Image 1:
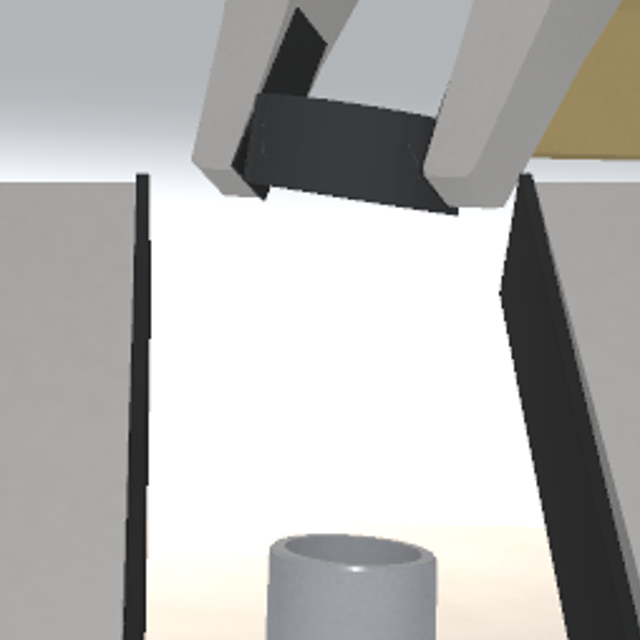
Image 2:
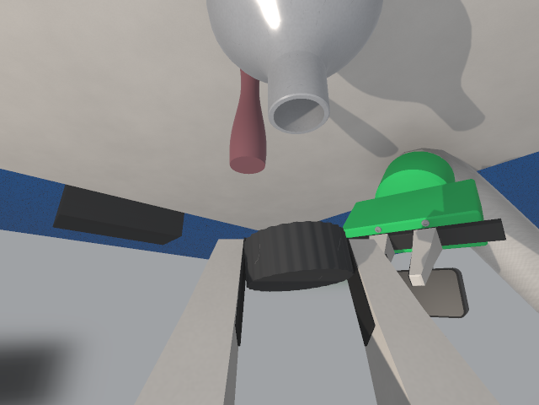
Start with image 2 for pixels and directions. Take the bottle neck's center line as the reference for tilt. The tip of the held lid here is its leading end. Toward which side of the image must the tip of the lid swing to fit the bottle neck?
Right
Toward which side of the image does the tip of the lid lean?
Left
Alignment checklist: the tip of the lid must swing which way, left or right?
right
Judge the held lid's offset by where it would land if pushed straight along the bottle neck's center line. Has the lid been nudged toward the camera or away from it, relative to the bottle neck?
Toward it
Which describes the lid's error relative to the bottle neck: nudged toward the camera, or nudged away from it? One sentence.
It's nudged toward the camera.
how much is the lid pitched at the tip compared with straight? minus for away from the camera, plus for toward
-3°
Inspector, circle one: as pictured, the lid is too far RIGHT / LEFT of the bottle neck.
Left
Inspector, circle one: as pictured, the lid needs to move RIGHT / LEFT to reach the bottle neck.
Right
